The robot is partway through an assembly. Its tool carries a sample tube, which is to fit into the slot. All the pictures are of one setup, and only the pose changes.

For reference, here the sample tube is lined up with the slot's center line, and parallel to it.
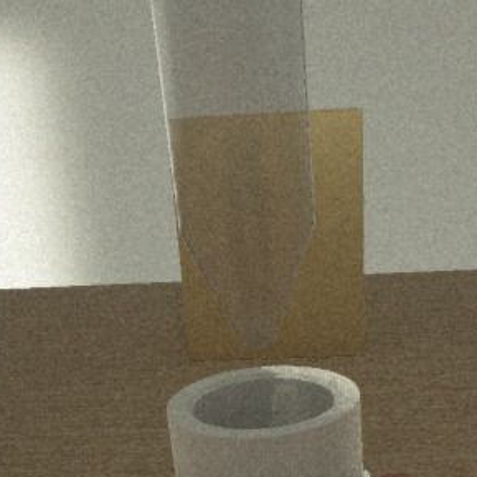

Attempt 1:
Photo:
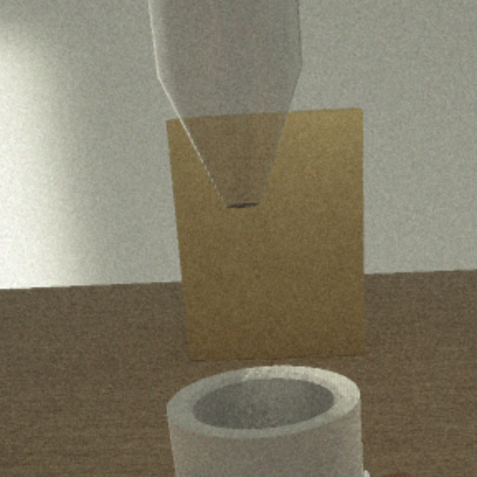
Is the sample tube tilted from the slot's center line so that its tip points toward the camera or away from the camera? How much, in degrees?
0 degrees
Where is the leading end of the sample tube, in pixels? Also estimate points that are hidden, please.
[242, 205]
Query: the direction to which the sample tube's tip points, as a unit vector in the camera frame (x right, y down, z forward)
[0.08, 0.92, 0.38]

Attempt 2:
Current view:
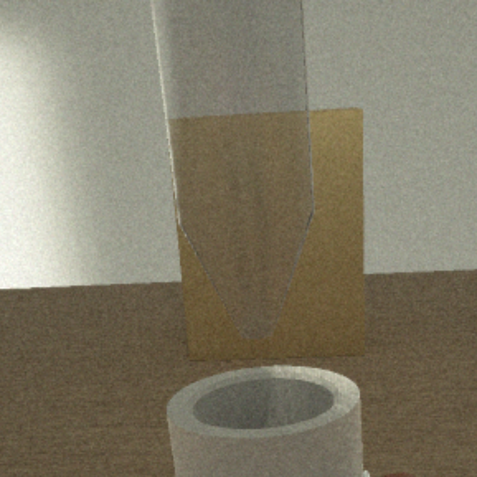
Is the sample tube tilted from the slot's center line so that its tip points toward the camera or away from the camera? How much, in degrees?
0 degrees
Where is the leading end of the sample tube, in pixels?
[257, 334]
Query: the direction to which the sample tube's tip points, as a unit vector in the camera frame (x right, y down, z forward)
[0.08, 0.92, 0.38]

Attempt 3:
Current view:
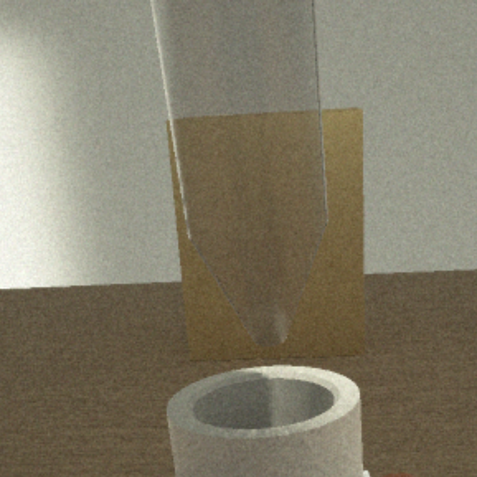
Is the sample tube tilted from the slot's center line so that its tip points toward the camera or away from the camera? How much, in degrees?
away, 9 degrees
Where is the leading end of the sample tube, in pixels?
[269, 338]
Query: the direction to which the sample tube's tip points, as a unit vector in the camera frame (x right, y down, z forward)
[0.10, 0.84, 0.53]

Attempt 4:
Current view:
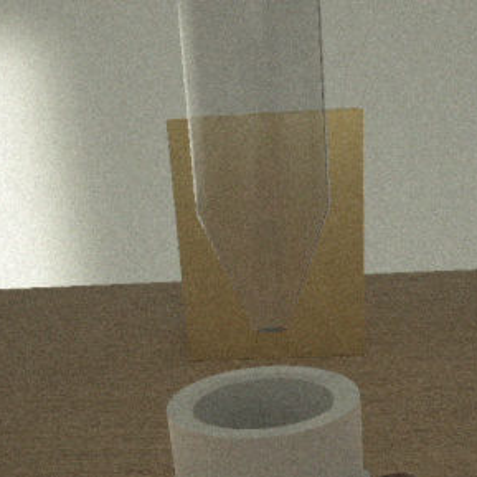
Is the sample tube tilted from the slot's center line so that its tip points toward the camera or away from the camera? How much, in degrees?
toward, 8 degrees
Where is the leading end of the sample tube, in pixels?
[271, 330]
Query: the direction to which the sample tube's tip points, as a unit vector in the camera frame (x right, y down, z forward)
[0.07, 0.97, 0.25]

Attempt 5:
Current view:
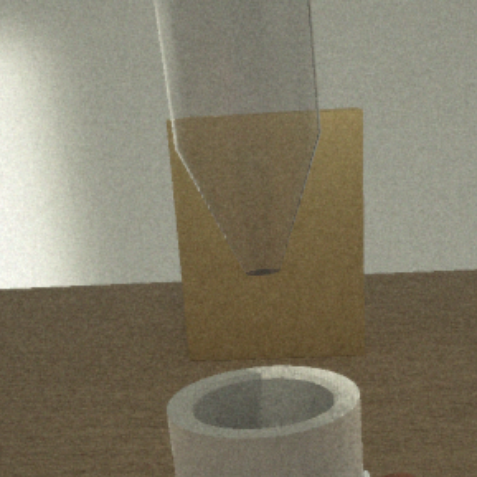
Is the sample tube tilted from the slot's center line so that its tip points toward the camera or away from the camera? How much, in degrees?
toward, 2 degrees
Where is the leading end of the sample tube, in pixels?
[262, 272]
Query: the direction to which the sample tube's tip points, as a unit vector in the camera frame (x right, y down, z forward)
[0.11, 0.93, 0.35]

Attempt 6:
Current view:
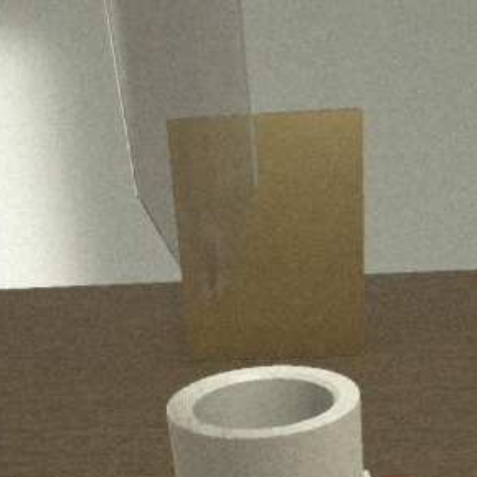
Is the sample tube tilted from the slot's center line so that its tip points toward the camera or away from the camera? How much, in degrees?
away, 4 degrees
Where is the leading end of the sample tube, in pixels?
[210, 292]
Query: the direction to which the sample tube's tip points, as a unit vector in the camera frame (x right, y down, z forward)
[0.09, 0.89, 0.46]
